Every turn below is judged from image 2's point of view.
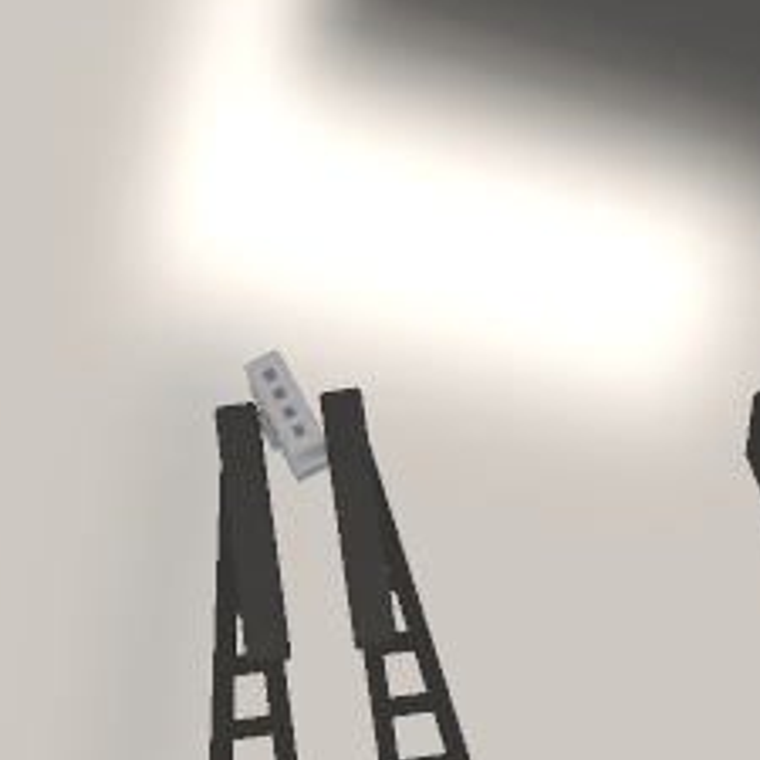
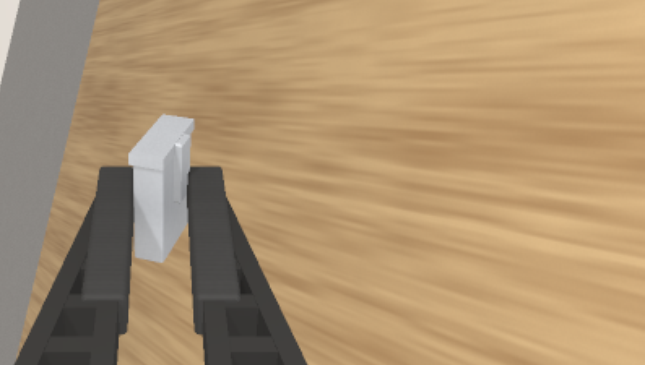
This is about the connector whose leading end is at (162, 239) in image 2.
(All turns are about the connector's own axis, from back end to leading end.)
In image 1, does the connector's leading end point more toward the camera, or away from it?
Toward

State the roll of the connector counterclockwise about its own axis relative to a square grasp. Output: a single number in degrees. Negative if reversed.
-20

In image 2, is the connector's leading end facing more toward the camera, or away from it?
Away
